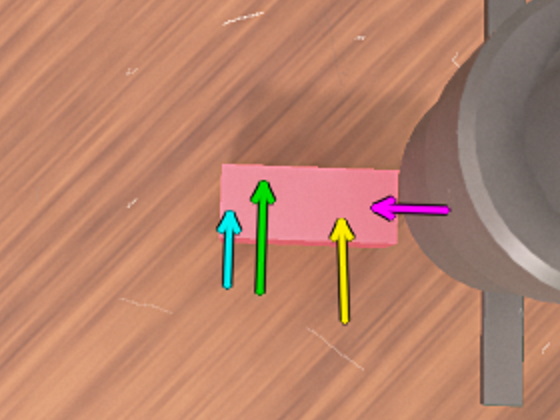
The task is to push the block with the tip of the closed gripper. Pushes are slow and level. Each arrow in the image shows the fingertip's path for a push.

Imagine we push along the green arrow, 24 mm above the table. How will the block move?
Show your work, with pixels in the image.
The push goes from (260, 291) to (263, 184).
In the image, it goes mostly up.
The center of mass is at (305, 208).
The push's line passes left of the center of mass.
Pushing up, left of the center of mass, turns it clockwise.
Answer: It slides, and turns clockwise by about 40° (seen from above).
